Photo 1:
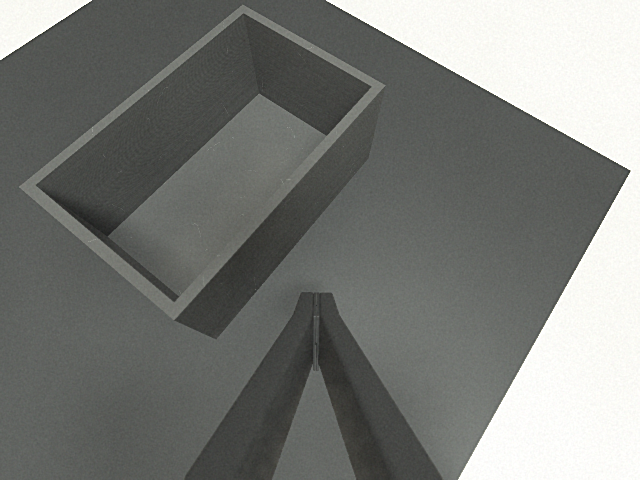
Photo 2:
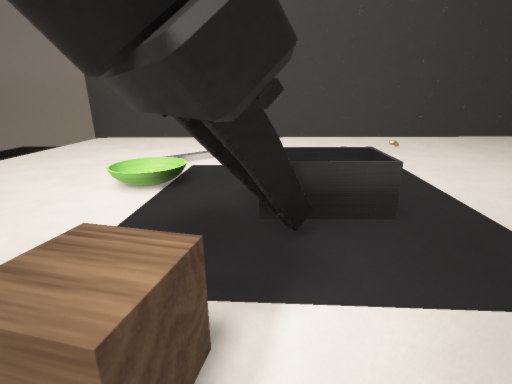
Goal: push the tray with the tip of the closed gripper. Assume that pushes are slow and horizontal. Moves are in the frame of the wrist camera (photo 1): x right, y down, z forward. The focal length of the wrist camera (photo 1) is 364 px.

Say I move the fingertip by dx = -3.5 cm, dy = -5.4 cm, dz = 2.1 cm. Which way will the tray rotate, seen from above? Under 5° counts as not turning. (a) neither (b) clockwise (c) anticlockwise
a

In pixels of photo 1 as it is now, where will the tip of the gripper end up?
(242, 193)

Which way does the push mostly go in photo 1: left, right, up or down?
up
